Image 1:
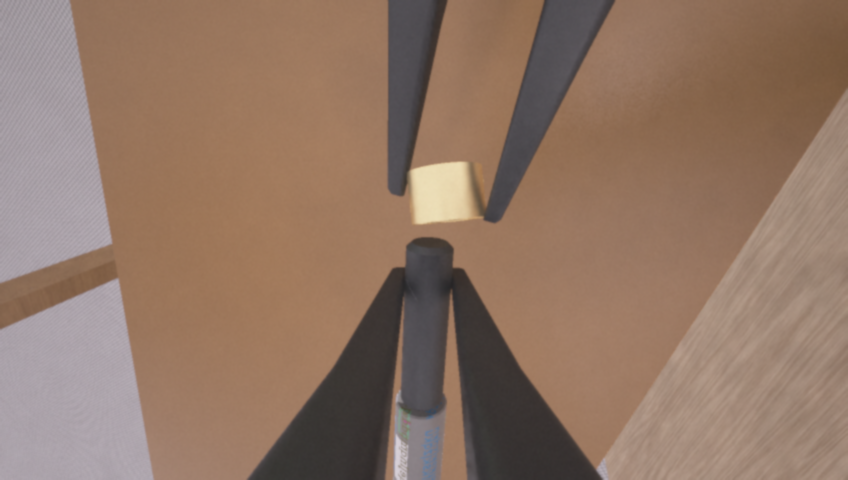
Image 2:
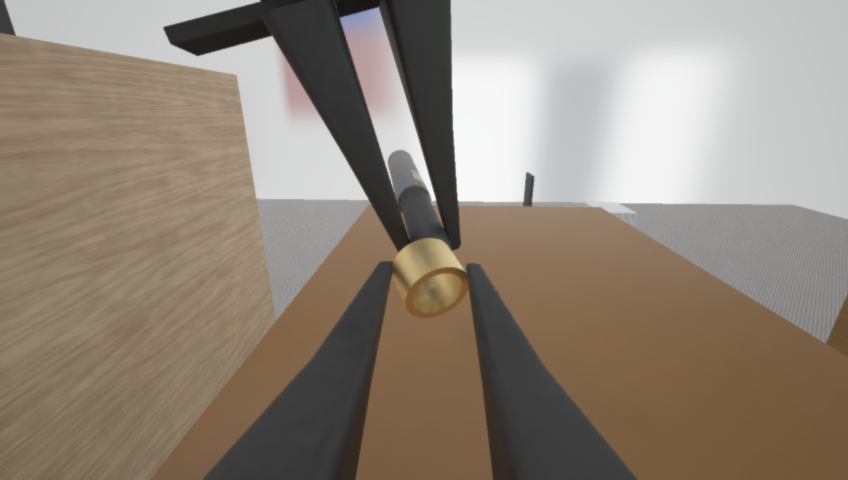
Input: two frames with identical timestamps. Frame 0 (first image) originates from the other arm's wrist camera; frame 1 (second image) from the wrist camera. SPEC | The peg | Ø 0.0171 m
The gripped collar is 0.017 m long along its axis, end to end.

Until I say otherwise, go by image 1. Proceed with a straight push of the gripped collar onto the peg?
Not yet. Tilt the gripped collar's back end 10° right and 15° closer to the camera, pivoting on its leading end. Shift the gripped collar 6.1 mm left and 2.3 mm farther from the camera. Then slide it straight on.
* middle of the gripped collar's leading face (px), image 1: [449, 221]
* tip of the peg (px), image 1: [430, 242]
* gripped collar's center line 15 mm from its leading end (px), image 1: [444, 177]
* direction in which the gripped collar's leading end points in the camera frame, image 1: [0.11, 0.99, 0.02]
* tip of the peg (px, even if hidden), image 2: [433, 254]
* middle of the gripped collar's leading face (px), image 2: [421, 263]
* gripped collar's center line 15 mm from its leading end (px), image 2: [435, 289]
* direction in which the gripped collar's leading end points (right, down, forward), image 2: [-0.36, -0.58, 0.73]
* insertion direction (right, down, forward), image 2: [-0.16, -0.42, 0.89]
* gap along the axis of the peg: 8.5 mm
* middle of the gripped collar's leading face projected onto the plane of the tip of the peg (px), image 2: [418, 253]
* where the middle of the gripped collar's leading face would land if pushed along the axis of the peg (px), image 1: [447, 245]
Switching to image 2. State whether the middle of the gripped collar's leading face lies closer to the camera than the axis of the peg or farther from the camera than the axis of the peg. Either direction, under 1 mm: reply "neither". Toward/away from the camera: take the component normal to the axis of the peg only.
closer
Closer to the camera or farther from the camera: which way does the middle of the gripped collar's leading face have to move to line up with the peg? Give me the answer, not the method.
farther
